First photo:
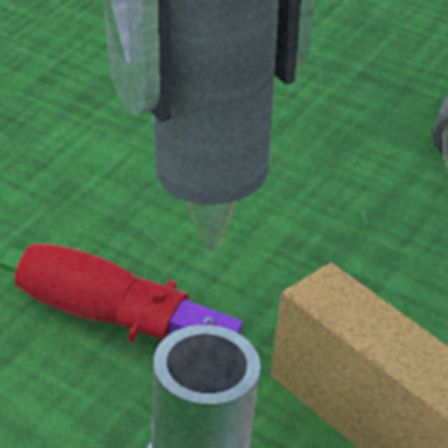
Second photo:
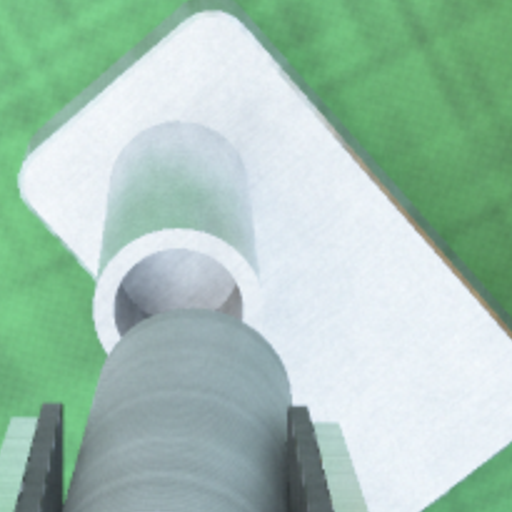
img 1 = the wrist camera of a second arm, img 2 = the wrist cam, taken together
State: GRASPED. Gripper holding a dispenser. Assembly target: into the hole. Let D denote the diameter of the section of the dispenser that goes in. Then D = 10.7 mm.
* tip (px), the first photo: (211, 247)
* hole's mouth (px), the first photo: (206, 363)
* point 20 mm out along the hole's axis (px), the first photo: (213, 281)
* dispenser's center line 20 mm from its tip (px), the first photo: (212, 154)
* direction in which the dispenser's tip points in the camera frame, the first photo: [0.09, 0.66, 0.75]
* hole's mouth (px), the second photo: (178, 310)
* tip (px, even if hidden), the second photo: (204, 333)
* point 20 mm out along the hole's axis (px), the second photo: (178, 377)
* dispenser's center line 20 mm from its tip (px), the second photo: (192, 411)
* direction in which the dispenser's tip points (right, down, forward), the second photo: [0.10, -0.28, 0.95]
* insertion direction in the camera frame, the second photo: [0.04, -0.28, 0.96]
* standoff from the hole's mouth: 22.1 mm
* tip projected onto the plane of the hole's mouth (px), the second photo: (201, 263)
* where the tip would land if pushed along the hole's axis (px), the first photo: (204, 338)
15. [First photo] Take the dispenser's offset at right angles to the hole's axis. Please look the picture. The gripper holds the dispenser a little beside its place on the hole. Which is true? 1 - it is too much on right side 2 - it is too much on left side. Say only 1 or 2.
2
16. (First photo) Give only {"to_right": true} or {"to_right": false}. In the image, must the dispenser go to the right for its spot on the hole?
{"to_right": true}
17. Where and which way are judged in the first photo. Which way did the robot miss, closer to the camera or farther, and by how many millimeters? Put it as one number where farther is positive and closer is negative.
+5.9 mm
